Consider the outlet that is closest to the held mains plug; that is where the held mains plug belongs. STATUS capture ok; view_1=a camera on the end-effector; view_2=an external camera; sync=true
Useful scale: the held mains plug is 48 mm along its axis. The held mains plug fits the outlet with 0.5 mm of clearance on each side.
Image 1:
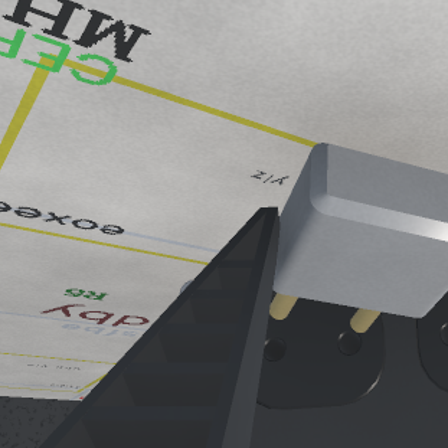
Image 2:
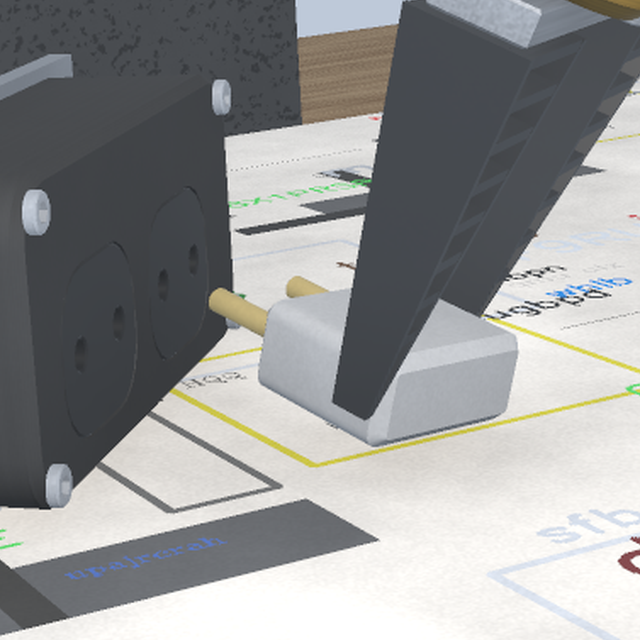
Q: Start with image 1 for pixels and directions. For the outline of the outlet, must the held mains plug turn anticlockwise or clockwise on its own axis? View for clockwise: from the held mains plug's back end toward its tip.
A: Anticlockwise
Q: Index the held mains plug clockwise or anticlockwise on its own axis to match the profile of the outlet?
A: Anticlockwise
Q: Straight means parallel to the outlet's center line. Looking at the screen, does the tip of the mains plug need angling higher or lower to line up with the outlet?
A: Higher
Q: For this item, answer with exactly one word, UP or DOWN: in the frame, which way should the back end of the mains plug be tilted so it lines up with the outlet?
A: DOWN
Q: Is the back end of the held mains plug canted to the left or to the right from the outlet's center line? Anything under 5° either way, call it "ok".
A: Right
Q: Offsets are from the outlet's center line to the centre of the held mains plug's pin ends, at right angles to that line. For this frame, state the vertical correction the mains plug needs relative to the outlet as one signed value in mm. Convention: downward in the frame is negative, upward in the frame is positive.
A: -2.3 mm
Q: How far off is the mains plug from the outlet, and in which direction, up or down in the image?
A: 2.3 mm up
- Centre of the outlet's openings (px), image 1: (311, 346)
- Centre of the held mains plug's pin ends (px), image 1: (319, 318)
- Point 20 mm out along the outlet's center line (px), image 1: (289, 325)
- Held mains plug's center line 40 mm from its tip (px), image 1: (389, 215)
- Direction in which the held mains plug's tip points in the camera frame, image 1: [-0.39, 0.60, 0.70]
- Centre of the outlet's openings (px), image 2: (178, 272)
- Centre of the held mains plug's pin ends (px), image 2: (254, 292)
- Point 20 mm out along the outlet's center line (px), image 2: (283, 273)
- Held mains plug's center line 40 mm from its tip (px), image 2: (416, 375)
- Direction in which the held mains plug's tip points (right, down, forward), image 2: [-0.62, -0.32, 0.72]
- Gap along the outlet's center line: 16.0 mm
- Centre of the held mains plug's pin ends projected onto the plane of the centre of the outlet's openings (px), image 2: (170, 290)
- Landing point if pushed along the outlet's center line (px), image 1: (334, 336)
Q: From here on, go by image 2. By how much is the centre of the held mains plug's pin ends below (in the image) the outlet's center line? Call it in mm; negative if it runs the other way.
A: 3.4
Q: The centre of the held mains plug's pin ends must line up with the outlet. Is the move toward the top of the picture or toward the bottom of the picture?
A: Up
